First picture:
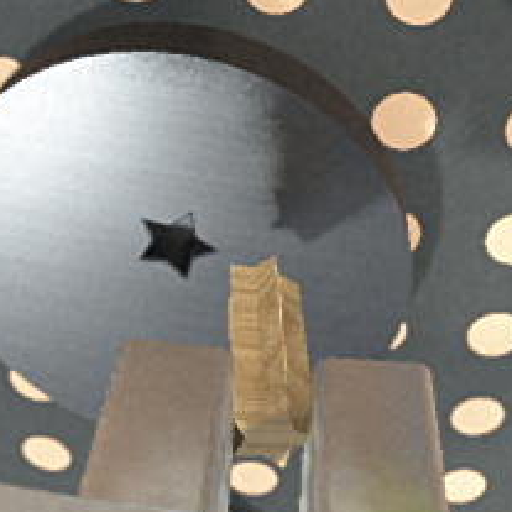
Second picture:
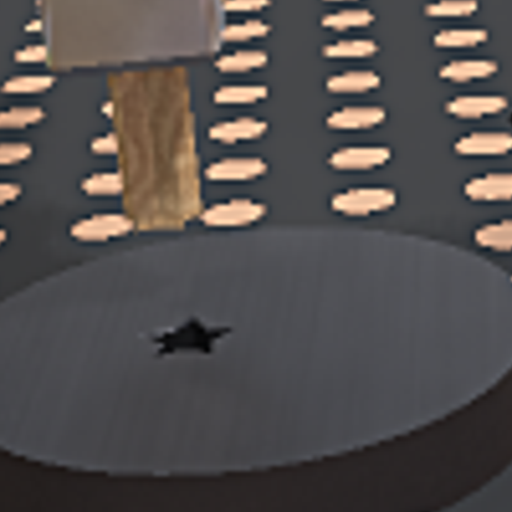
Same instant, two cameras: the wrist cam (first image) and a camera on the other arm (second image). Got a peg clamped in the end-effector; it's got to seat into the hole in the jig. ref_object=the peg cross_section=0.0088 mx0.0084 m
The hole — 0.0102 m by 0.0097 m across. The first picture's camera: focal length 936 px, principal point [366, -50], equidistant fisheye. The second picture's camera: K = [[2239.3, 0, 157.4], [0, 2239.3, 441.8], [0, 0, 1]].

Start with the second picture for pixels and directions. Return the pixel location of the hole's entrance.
[187, 337]
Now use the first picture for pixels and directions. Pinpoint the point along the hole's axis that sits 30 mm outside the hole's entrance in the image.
[135, 402]
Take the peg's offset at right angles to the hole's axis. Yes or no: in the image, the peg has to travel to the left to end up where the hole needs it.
Yes
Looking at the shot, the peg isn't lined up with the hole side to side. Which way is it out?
Right
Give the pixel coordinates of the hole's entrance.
[175, 245]
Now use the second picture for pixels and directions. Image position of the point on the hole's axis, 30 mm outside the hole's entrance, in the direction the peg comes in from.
[153, 76]
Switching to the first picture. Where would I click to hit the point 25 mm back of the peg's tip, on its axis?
[270, 431]
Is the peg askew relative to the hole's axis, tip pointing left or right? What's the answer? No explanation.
Left
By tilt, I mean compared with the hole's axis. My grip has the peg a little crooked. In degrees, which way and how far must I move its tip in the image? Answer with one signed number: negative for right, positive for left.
-5.9°
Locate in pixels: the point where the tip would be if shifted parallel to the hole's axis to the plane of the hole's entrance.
[265, 240]
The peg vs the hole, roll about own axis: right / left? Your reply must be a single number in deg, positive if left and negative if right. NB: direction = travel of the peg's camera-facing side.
2.9
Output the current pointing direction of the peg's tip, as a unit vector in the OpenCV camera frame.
[-0.13, -0.29, 0.95]
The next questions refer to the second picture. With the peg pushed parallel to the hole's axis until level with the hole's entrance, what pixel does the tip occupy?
[173, 298]
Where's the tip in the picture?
[163, 221]
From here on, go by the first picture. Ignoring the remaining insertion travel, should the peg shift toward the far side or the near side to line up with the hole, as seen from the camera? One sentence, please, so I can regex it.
It should shift toward the far side.
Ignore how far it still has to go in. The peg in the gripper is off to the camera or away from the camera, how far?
To the camera, 3.7 mm.
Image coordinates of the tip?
[260, 283]
